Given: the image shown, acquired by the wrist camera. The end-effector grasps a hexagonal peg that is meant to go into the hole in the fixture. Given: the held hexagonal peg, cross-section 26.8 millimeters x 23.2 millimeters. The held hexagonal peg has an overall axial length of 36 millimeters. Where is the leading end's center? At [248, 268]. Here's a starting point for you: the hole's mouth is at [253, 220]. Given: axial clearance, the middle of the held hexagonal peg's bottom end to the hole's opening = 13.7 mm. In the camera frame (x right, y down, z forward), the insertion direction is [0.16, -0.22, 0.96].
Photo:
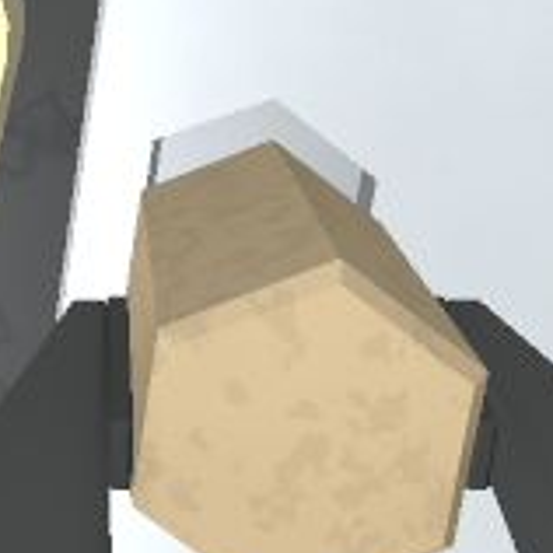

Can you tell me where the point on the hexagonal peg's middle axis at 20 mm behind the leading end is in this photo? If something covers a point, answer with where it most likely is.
[278, 353]

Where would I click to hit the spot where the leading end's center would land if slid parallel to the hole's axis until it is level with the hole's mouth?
[253, 218]

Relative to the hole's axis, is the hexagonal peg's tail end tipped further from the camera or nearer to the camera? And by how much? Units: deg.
4 degrees nearer

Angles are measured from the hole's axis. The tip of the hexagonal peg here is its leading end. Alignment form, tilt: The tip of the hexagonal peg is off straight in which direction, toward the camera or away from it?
The tip is off straight by 4° away from the camera.

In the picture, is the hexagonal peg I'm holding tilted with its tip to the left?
Yes

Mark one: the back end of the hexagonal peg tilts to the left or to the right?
right
